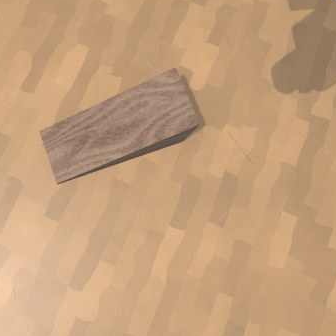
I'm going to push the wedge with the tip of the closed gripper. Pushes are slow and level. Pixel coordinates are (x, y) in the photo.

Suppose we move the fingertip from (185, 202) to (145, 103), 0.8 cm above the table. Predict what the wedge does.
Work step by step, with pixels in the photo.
In the photo, it goes mostly up.
The center of mass is at (131, 125).
The push's line passes right of the center of mass.
Pushing up, right of the center of mass, turns it counterclockwise.
Answer: It slides, and turns counterclockwise by about 40° (seen from above).
